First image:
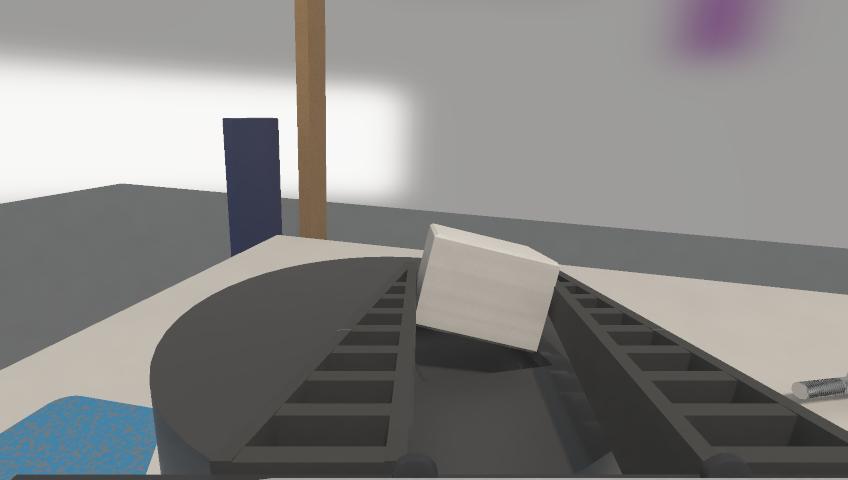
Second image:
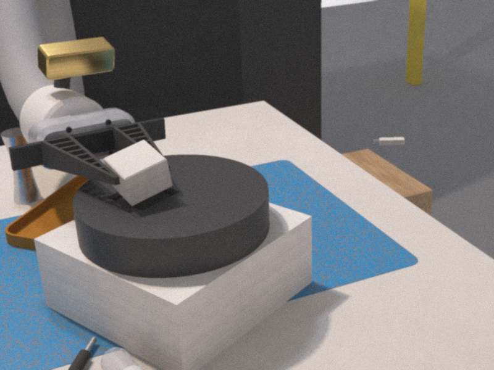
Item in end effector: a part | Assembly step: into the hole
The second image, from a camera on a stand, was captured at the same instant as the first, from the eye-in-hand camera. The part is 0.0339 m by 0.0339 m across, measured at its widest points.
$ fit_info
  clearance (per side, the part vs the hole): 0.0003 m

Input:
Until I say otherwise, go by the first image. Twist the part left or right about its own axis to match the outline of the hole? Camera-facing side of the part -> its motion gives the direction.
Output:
right

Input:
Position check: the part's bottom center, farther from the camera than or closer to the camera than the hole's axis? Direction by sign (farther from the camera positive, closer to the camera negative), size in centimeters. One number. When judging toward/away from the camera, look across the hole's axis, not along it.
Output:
-0.10

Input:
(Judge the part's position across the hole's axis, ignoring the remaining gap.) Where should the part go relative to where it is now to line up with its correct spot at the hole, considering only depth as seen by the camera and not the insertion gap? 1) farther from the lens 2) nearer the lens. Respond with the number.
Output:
1

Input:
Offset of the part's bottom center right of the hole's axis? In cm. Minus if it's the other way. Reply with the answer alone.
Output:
+0.04

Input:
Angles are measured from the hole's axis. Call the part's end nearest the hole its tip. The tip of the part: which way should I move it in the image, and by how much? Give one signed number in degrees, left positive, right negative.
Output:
-10°

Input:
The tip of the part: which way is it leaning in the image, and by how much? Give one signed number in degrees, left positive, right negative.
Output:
10°

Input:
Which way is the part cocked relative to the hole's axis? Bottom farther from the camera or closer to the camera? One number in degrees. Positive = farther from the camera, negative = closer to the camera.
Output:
-10

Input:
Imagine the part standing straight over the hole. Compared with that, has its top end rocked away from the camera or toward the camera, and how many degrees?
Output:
Away from the camera, 10 degrees.

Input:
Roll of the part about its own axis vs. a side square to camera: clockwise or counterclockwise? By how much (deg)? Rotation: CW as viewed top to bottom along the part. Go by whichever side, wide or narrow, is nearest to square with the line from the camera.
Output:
11° counterclockwise

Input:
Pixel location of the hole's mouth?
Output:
(464, 339)

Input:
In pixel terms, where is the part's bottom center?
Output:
(467, 321)

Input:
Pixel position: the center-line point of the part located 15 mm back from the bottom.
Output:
(479, 274)

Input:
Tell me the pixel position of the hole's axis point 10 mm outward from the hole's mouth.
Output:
(466, 309)

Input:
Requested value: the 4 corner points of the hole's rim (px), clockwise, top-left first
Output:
(396, 320), (491, 312), (543, 362), (427, 376)

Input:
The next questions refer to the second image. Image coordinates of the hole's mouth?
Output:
(143, 194)

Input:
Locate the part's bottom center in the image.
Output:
(141, 185)

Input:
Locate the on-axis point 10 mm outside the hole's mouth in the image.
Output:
(142, 182)

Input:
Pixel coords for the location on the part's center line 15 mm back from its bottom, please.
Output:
(137, 169)

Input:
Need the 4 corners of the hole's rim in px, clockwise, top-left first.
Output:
(110, 197), (144, 180), (176, 191), (142, 209)

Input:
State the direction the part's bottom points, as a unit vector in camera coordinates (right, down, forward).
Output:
[0.11, 0.78, 0.62]

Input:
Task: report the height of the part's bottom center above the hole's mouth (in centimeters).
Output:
0.66

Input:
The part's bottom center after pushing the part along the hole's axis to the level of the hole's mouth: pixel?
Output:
(142, 194)

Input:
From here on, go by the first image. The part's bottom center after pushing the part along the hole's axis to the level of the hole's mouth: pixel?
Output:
(465, 341)

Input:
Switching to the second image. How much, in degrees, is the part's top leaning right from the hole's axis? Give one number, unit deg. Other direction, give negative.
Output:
-6

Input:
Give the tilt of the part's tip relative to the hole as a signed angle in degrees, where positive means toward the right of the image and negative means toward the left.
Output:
+6°
